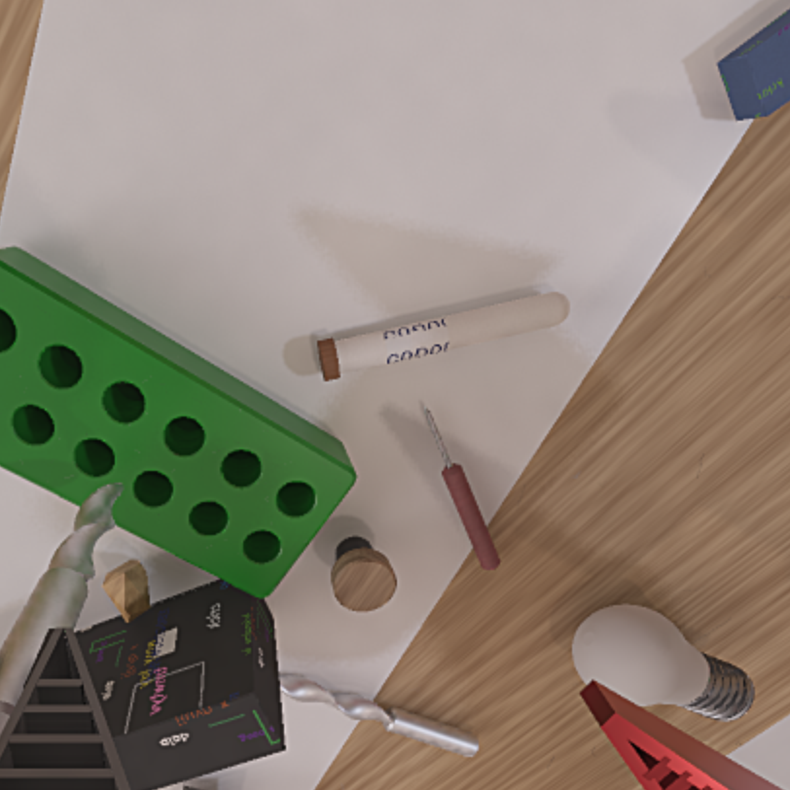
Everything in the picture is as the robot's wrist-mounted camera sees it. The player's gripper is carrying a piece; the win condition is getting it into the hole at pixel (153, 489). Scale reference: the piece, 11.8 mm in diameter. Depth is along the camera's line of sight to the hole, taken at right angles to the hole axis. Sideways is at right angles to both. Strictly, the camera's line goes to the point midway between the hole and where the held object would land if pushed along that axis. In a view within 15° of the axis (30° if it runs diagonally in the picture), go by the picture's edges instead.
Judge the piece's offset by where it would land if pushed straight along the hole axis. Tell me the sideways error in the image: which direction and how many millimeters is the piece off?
Left, 13.4 mm
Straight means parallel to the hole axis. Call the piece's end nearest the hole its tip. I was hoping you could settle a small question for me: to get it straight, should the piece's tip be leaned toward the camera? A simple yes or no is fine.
Yes
